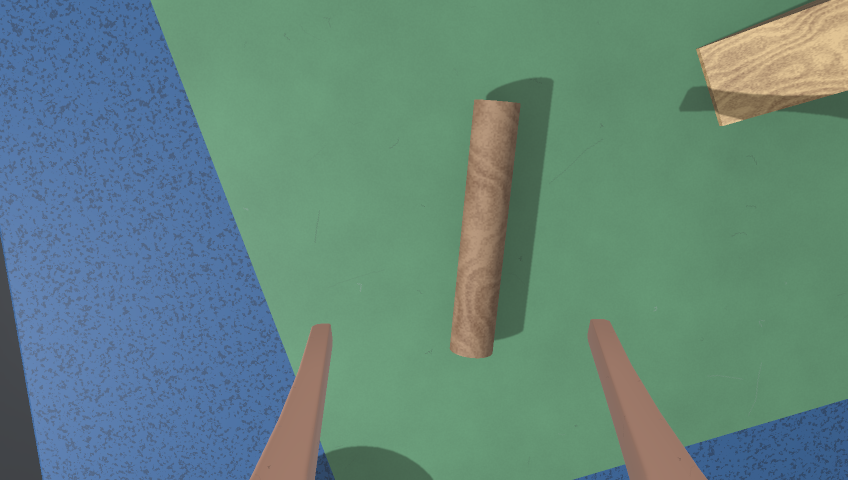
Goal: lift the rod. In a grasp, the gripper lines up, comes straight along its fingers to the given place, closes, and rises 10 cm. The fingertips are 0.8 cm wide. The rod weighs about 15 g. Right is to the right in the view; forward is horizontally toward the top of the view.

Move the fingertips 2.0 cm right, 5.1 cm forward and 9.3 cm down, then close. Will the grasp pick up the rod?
No

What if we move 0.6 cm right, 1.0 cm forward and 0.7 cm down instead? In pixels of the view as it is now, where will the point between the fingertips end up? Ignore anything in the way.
[481, 283]

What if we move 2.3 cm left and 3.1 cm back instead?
[366, 447]
